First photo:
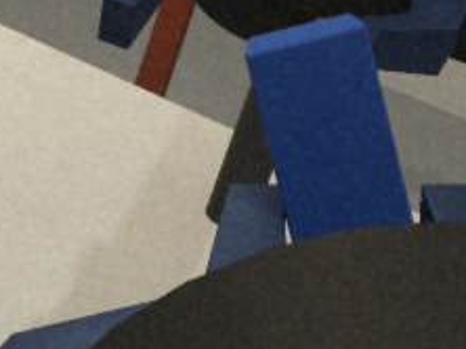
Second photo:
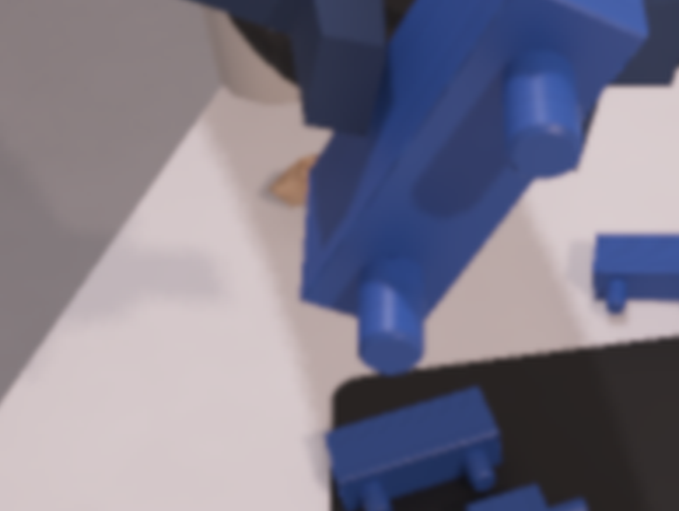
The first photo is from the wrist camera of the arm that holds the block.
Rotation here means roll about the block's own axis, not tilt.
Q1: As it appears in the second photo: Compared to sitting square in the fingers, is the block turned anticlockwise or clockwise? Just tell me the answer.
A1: clockwise

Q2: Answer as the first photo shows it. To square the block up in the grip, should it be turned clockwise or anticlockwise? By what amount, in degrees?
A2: 14° clockwise
